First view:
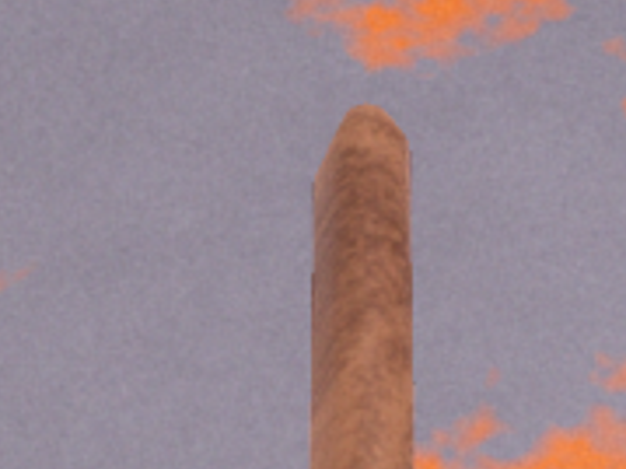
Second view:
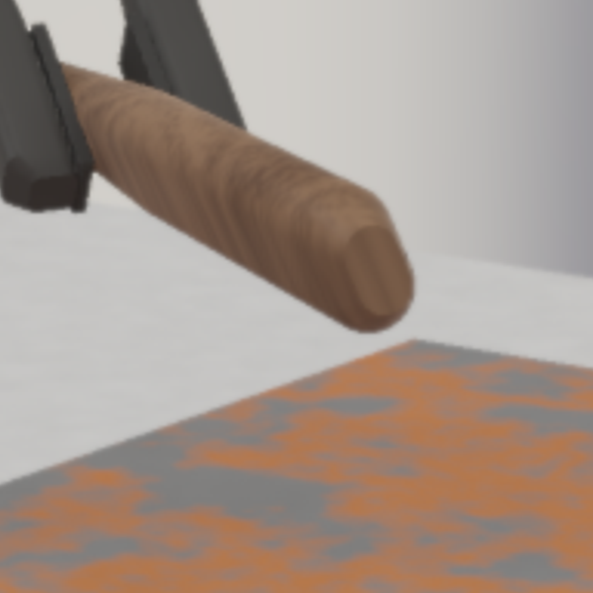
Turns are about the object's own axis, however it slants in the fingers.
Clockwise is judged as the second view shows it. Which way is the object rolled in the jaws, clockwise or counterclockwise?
counterclockwise
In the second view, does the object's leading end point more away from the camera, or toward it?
toward
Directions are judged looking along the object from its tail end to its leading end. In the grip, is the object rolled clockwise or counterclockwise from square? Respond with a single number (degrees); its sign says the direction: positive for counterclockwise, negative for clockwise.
-19.9
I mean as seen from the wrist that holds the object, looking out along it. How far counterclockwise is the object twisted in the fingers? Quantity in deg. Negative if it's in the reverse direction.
-19.9
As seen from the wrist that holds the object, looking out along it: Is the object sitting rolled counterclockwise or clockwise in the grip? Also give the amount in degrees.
19.9° clockwise
